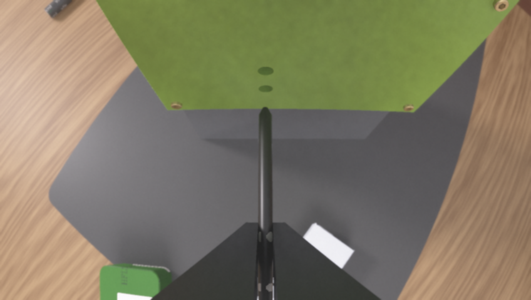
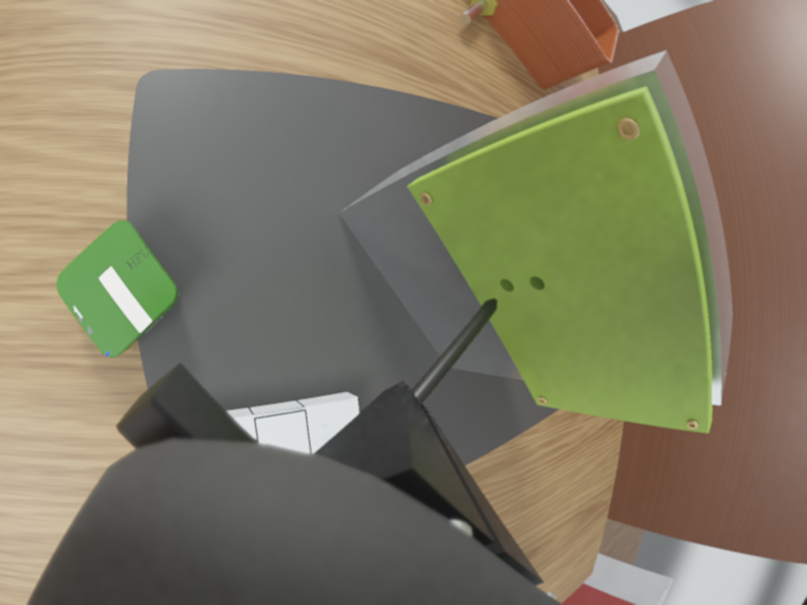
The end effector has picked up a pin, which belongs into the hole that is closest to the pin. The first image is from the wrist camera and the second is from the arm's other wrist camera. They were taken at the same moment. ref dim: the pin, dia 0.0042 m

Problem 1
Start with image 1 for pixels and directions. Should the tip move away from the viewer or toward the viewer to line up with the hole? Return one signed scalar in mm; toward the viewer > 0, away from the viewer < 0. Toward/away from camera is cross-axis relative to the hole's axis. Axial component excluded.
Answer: 0.0
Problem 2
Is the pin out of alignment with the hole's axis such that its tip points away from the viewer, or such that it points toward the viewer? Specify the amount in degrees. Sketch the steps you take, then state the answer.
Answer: If it were straight, the pin would be seen about 65° from end-on
It's seen about 65° from end-on
Its rear end leans 65 - 65 = 0°
Final answer: 0°
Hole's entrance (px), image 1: (265,88)
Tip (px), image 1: (265,108)
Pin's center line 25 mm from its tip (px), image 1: (265,185)
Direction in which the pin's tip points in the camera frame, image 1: [0.00, -0.95, 0.30]
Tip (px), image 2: (494,300)
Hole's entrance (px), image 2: (506,285)
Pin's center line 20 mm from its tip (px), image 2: (455,350)
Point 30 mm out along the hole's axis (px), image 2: (449,358)
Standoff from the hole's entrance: 7.1 mm
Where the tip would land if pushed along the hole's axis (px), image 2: (506,285)
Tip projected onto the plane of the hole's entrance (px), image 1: (265,88)
